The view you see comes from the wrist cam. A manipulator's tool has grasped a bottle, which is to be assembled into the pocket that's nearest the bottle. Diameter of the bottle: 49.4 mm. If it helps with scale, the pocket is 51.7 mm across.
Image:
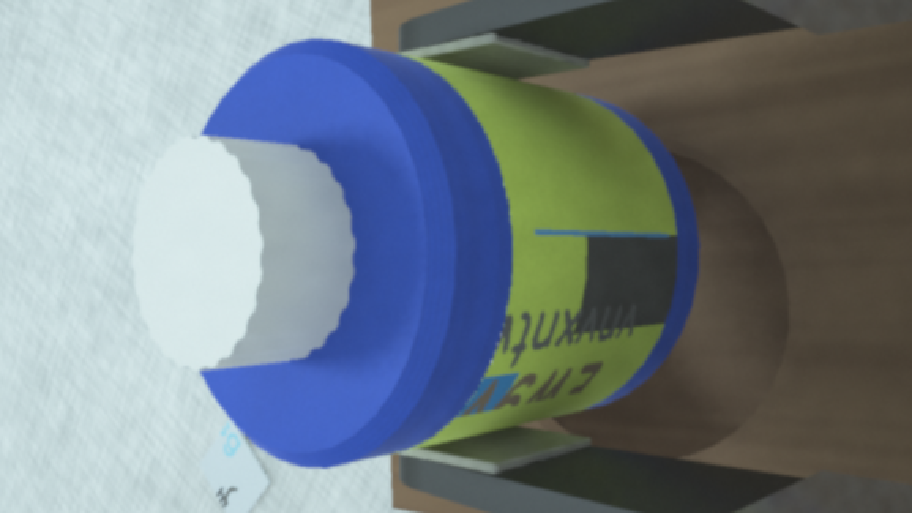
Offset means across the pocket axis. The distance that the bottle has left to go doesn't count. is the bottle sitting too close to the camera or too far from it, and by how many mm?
too far from the camera, 4 mm
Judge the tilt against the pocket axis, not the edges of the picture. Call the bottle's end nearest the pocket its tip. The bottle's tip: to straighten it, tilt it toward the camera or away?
Away, by 3°.
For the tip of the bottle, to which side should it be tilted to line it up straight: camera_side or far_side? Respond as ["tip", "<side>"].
["tip", "far_side"]
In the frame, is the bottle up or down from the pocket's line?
It's up from the line in the frame.
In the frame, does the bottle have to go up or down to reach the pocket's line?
It has to go down in the frame.
